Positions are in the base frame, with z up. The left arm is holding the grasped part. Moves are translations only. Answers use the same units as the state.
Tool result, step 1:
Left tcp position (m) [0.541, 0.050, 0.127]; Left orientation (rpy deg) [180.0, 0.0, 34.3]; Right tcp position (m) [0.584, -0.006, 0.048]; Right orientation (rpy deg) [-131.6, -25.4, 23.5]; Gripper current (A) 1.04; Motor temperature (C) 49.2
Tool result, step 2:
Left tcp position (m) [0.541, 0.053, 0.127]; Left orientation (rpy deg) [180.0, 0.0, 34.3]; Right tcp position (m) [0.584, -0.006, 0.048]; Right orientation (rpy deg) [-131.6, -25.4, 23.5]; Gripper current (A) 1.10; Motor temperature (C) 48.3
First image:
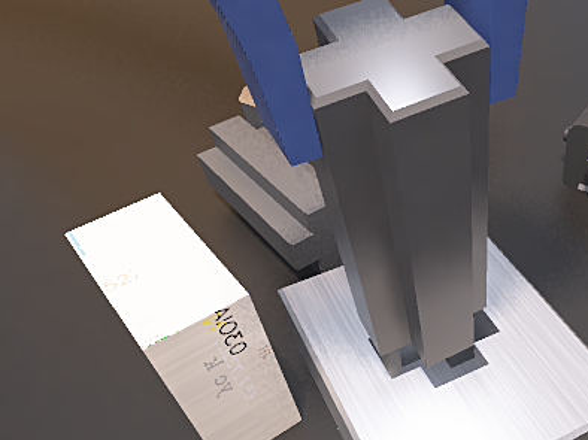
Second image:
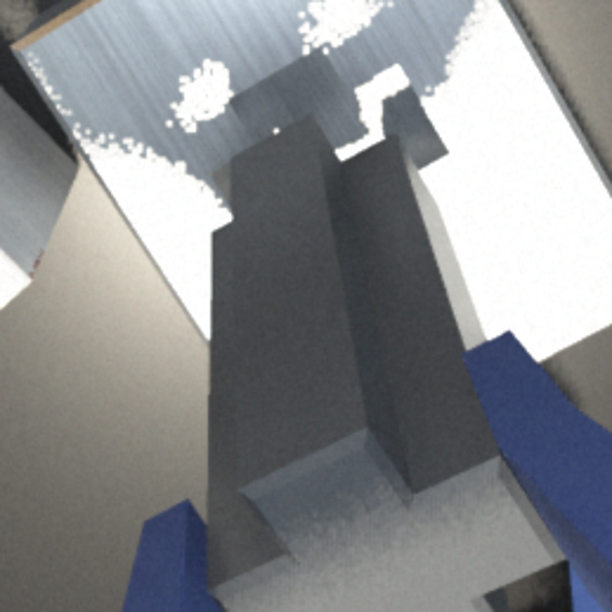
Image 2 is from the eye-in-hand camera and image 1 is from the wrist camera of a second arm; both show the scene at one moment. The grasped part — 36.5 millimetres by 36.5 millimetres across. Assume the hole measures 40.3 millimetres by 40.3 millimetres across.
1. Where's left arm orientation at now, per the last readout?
[180.0, 0.0, 34.3]
